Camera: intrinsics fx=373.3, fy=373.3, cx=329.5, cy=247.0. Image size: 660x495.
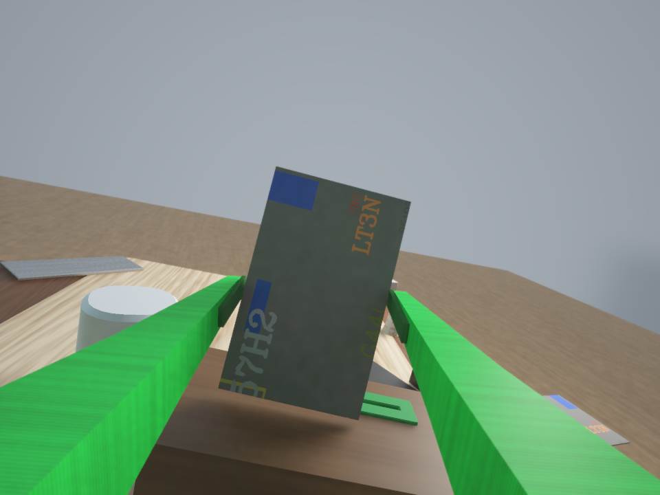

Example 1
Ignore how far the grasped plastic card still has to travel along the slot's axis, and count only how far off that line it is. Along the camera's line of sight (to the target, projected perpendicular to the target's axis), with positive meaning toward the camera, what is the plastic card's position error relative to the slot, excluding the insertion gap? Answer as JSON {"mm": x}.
{"mm": 15.7}
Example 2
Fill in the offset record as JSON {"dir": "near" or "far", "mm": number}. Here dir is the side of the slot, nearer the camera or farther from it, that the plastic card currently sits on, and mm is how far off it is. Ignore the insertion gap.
{"dir": "near", "mm": 15.7}
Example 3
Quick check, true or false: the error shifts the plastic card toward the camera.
True
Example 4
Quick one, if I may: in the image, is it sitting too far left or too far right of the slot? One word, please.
left
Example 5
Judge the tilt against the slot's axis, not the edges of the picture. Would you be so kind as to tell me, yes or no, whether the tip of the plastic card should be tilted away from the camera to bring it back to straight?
Yes
